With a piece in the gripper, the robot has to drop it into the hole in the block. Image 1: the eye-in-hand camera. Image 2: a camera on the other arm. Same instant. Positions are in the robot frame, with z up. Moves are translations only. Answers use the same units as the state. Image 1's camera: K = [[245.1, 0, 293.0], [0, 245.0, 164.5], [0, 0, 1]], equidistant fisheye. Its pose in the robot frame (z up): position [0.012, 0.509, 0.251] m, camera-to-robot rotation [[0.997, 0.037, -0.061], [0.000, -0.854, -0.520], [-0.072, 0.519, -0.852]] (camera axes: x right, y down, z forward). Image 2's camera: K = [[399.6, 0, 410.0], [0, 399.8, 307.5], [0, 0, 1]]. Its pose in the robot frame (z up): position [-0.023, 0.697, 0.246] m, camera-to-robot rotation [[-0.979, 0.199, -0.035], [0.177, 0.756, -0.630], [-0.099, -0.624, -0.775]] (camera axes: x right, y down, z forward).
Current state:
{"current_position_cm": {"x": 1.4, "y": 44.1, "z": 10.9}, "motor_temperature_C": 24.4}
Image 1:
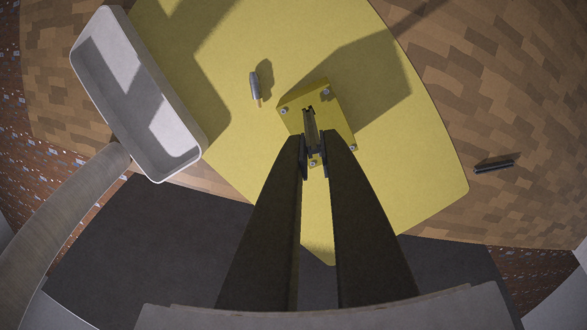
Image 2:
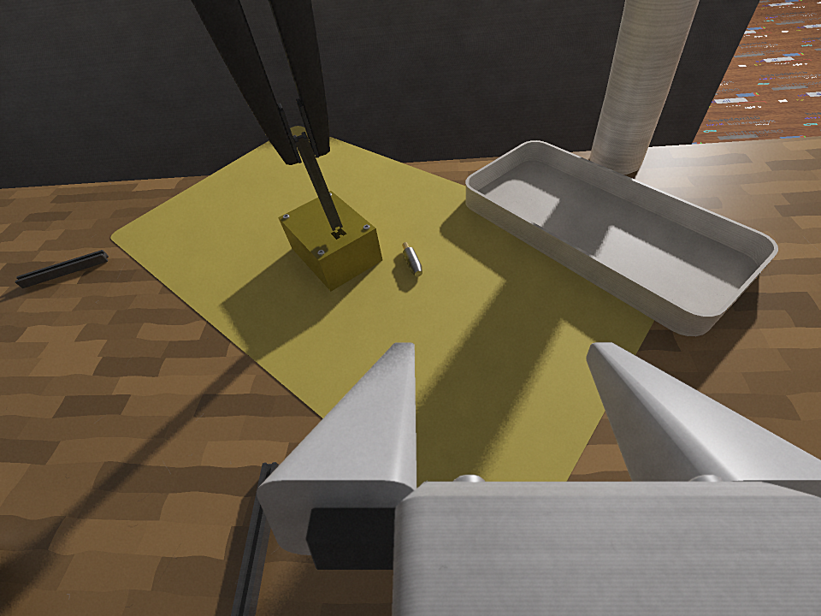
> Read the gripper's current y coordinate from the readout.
44.1 cm

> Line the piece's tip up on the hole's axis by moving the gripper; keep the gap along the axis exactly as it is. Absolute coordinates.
{"x": 1.4, "y": 44.0, "z": 10.9}
